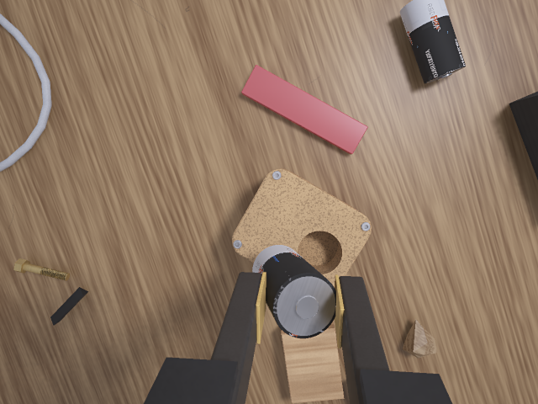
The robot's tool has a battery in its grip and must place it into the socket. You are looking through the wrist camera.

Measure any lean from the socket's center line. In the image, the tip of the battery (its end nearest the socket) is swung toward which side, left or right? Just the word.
left
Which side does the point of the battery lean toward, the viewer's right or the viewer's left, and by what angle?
The viewer's left, 15°
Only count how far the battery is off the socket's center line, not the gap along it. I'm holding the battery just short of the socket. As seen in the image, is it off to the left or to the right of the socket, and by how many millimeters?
To the left, 24.2 mm
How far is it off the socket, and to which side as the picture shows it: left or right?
24.2 mm to the left
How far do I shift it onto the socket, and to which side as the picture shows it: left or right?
24.2 mm to the right
